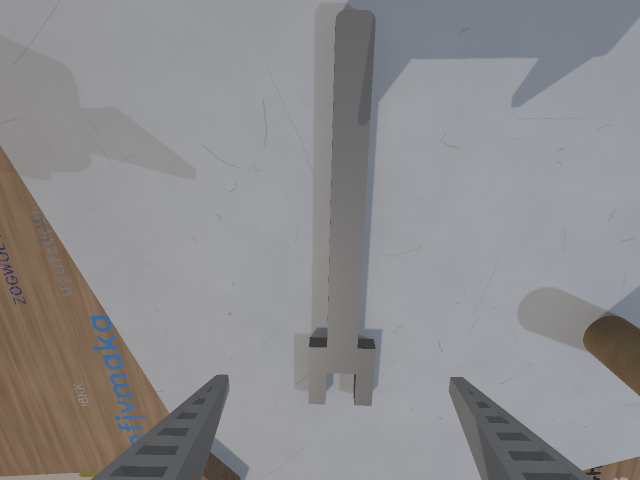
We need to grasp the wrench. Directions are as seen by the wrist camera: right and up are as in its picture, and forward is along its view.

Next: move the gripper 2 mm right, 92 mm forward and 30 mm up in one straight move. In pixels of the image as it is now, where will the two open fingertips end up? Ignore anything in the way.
[273, 267] and [395, 267]

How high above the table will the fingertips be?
23 mm

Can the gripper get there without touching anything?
Yes

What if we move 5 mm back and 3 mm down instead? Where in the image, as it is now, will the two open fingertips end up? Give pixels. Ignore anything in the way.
[224, 397] and [455, 400]

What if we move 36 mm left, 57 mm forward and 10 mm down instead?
[184, 356] and [331, 358]

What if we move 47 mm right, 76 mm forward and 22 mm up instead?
[353, 284] and [486, 284]

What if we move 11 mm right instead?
[263, 381] and [484, 384]

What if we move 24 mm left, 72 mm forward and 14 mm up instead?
[218, 300] and [353, 300]

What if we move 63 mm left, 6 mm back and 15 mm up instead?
[17, 341] and [246, 343]

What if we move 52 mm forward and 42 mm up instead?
[257, 246] and [408, 246]
